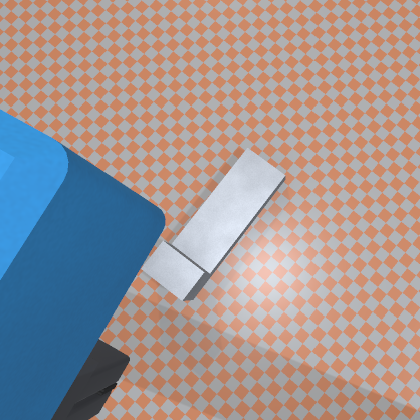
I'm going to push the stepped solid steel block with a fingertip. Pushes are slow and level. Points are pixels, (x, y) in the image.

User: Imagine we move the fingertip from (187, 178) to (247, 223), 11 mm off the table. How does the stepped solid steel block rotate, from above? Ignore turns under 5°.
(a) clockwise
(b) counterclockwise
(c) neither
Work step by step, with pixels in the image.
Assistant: In the image, it goes mostly right.
The center of mass is at (209, 235).
The push's line passes above the center of mass.
Pushing right, above the center of mass, turns it clockwise.
Answer: a
